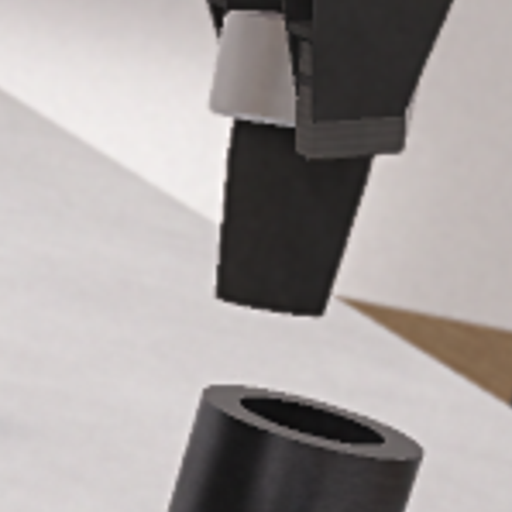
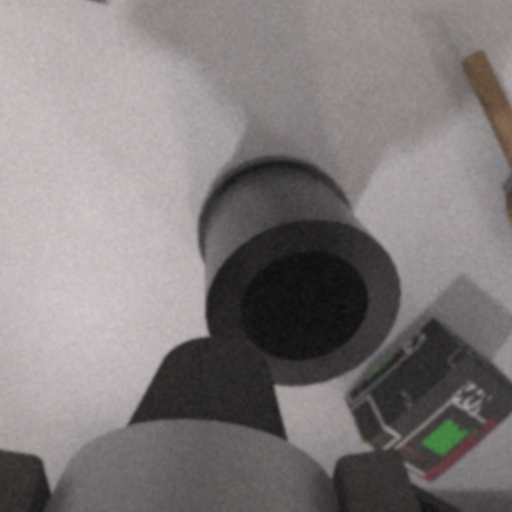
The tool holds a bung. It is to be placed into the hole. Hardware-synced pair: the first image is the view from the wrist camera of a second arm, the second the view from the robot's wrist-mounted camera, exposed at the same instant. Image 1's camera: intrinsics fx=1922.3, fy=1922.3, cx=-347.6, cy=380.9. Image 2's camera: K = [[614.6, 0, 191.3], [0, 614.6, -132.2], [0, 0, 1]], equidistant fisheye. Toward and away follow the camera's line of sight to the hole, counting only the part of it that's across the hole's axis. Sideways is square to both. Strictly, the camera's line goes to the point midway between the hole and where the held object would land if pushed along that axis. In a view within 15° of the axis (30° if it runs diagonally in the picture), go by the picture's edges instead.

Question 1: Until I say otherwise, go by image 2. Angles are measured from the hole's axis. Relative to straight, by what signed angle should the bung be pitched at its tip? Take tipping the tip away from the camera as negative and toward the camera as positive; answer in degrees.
-3°

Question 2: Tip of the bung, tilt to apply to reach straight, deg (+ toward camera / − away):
-3°

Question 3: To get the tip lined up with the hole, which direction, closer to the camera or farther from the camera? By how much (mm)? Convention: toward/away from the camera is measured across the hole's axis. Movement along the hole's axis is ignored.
3.4 mm closer

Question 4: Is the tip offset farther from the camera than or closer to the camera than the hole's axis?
farther

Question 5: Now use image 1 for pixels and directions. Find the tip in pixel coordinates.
[269, 306]

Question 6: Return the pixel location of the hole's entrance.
[311, 420]

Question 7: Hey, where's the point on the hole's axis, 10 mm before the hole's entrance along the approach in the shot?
[329, 361]

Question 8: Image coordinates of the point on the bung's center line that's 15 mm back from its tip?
[286, 216]

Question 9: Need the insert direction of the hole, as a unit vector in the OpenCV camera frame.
[-0.20, 0.94, 0.26]

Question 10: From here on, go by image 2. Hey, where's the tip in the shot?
[214, 379]

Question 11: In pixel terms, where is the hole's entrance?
[305, 308]

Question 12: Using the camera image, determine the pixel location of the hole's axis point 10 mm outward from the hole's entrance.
[314, 331]

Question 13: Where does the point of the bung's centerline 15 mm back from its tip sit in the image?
[206, 435]

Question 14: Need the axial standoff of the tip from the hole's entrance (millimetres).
14.1

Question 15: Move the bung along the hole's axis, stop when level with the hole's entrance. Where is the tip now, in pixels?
[213, 341]

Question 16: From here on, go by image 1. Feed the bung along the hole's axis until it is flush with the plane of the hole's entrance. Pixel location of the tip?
[245, 386]
